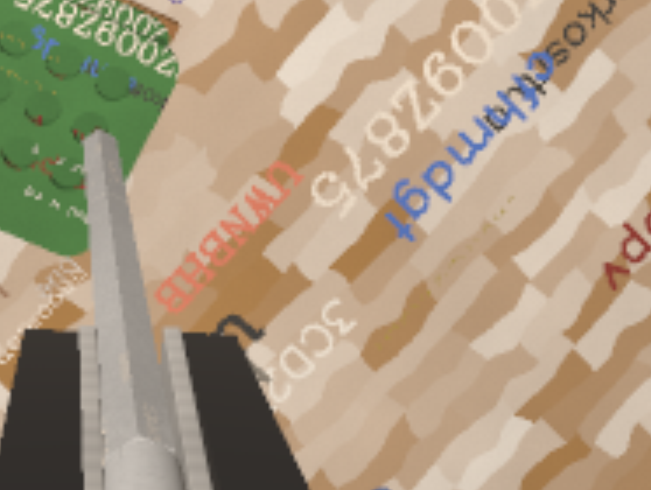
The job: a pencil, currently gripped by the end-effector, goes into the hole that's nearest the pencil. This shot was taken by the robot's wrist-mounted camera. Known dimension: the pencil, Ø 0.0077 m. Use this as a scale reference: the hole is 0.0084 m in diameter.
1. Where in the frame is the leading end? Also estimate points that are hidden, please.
(97, 128)
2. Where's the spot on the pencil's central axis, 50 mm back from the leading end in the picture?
(107, 206)
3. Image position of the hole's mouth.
(90, 129)
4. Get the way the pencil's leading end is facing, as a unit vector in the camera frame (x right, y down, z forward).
[-0.07, -0.20, 0.98]
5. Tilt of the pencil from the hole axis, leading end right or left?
left
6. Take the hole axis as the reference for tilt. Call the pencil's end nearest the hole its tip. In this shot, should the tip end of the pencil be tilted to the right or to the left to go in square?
It should be tilted to the right.
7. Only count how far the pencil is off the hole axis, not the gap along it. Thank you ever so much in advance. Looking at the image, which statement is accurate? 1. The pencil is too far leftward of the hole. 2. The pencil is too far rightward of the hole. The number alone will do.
2
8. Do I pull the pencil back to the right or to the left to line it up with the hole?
left
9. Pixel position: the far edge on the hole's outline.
(90, 146)
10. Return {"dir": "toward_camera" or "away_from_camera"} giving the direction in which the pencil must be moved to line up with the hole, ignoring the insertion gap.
{"dir": "away_from_camera"}
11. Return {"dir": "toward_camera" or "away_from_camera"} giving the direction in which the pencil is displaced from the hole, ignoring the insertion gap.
{"dir": "toward_camera"}
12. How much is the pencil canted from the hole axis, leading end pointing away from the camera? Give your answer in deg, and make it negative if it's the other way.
3
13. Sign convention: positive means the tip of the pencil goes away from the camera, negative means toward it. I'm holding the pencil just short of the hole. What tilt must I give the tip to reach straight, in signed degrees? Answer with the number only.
-3
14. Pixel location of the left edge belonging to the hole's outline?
(72, 129)
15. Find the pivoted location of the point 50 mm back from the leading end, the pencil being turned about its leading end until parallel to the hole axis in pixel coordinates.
(98, 223)
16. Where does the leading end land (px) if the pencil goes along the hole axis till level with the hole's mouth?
(97, 116)
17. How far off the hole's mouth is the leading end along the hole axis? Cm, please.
0.86 cm
